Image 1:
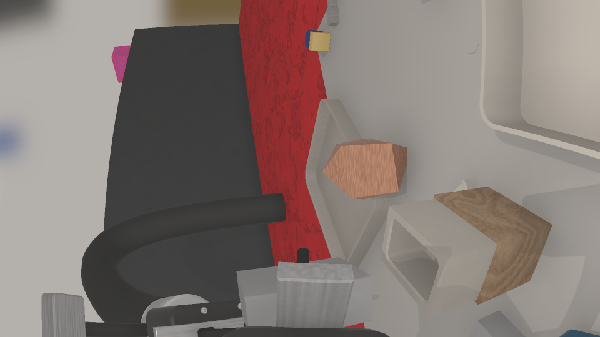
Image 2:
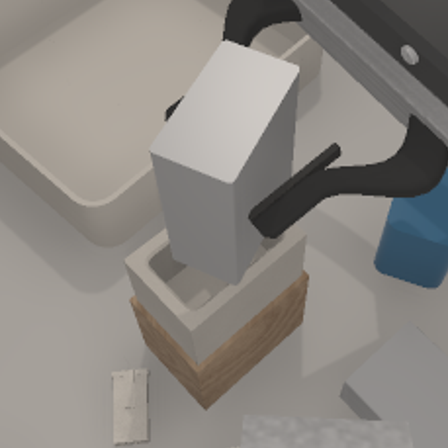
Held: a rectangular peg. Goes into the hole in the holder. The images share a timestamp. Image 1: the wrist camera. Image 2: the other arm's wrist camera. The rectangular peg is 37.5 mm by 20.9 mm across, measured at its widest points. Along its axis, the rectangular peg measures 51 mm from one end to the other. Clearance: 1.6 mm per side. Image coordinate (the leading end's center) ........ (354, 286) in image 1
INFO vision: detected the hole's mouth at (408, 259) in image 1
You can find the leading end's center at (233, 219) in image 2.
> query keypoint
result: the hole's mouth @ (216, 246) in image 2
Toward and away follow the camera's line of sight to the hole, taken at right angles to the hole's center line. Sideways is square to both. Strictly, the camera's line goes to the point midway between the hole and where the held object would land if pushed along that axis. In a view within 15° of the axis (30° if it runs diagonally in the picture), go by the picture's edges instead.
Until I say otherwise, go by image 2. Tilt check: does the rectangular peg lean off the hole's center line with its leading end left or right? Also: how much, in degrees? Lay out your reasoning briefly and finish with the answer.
Leading end at (233, 219)
50 mm back along its center line: (228, 111)
If it were straight, that would be at (228, 111)
The difference has a component of 0.0 px right
At about 4.31 px/mm, that's 0.0 / 4.31 = 0.0 mm
Its back end leans asin(0.0 / 50) = 0° that way
Answer: 0°
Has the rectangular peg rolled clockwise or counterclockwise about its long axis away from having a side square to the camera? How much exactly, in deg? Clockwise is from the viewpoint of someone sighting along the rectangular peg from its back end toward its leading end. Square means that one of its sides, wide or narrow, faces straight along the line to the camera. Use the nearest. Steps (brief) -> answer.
Across its leading end, its midline runs from (201, 206) to (266, 233)
Square to the camera, that would run from (197, 221) to (269, 217)
So it's rolled about 29° clockwise
Answer: clockwise, 29°
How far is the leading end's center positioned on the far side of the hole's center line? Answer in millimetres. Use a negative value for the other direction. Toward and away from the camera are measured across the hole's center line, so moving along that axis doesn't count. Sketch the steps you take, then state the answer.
Image 2: leading end at (233, 219), hole at (216, 246)
Image 1: leading end at (354, 286), hole at (408, 259)
Let g be the gap along the axis, d the offset away from image 2's camera, and s the offset to the right in image 2
s ≈ 5.9 mm
In image 2 it looks 7.3 mm out along the axis: 0.48 g + 0.88 d - 0.02 s = 7.3
In image 1 it looks 27.3 mm out along the axis: 0.85 g - 0.52 d - 0.1 s = 27.3
Solving: g = 28.5 mm, d = -7.1 mm
Answer: -7.1
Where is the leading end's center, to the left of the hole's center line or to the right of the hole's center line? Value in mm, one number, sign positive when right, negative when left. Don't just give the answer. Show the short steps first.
Leading end at (233, 219), hole at (216, 246)
Gap along the axis ≈ 28.6 mm
Pushed straight in, it lands at (236, 264)
Its miss has a component of 18.0 px right
Scale that way ≈ 3.07 px/mm
Offset = 18.0 / 3.07 = 5.9 mm
Answer: 5.9
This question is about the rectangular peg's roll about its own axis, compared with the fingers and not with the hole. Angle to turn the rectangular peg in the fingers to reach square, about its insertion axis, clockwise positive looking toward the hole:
+28°
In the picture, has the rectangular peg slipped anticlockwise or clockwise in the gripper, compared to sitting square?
anticlockwise
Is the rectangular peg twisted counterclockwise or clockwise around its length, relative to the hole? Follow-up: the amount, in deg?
counterclockwise, 22°
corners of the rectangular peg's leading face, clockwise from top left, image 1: (338, 256), (371, 275), (372, 321), (340, 294)
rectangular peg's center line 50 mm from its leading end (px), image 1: (246, 304)
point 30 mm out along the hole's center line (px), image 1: (353, 271)
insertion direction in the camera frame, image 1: [0.96, -0.07, 0.26]
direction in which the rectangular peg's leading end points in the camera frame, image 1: [0.96, -0.07, 0.26]
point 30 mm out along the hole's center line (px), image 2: (211, 198)
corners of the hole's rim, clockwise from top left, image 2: (144, 260), (238, 189), (286, 233), (193, 310)
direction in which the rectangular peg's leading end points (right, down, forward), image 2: [-0.04, 0.52, 0.85]
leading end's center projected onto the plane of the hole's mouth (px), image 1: (405, 274)
